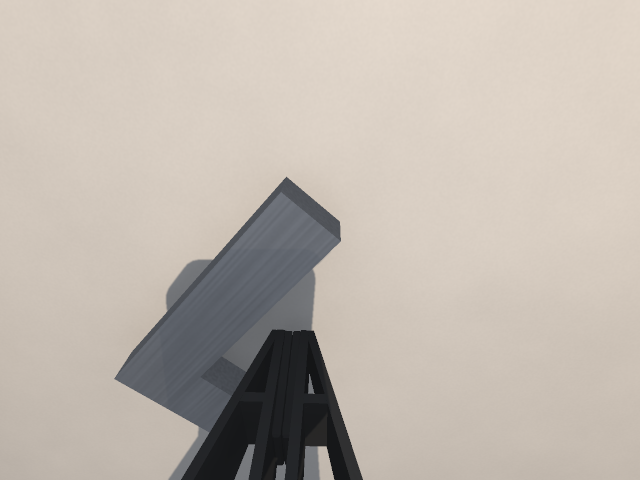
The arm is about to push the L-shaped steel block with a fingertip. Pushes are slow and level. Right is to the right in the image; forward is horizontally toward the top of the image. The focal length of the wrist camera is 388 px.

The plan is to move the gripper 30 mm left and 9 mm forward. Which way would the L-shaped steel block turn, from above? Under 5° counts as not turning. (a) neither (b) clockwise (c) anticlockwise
c

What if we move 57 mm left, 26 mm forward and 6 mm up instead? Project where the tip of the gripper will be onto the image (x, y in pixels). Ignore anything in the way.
(67, 277)
